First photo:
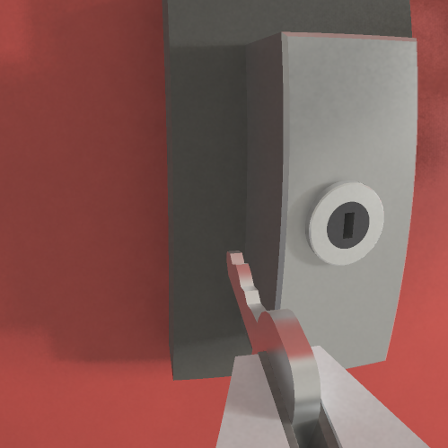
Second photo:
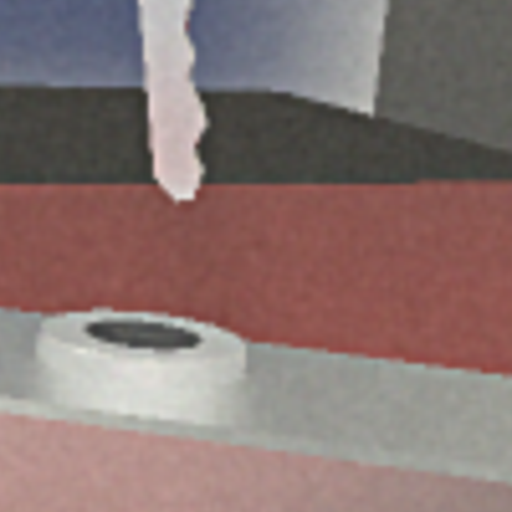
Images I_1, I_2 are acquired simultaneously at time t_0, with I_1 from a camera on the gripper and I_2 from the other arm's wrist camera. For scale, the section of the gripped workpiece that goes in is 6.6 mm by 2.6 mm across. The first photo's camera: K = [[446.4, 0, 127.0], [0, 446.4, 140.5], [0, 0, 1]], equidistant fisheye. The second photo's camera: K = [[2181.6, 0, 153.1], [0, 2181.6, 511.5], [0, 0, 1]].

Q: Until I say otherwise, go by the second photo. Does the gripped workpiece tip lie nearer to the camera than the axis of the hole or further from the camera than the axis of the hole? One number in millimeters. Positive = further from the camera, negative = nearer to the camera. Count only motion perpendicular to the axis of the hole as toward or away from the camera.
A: 33
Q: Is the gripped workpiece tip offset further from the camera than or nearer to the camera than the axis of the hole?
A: Further
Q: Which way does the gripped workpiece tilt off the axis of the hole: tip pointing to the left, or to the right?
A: Right
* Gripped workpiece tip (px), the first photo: x=232, y=254
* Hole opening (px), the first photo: x=348, y=225
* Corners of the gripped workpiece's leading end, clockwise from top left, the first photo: x=227, y=251, x=238, y=250, x=237, y=258, x=226, y=258
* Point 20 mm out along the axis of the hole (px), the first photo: x=387, y=252
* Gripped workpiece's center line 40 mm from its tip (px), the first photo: x=283, y=393
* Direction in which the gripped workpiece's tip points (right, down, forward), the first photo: [0.00, -0.30, 0.95]
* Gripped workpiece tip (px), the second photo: x=186, y=198
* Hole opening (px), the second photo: x=143, y=334
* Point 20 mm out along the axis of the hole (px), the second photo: x=161, y=146
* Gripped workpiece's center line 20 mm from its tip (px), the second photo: x=171, y=27
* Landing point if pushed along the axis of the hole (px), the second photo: x=177, y=276
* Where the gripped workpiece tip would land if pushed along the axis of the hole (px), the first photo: x=224, y=240
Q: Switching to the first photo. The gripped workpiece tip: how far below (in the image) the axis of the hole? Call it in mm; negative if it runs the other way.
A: 2
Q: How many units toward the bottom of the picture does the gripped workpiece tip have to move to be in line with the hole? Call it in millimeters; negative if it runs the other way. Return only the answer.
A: -2
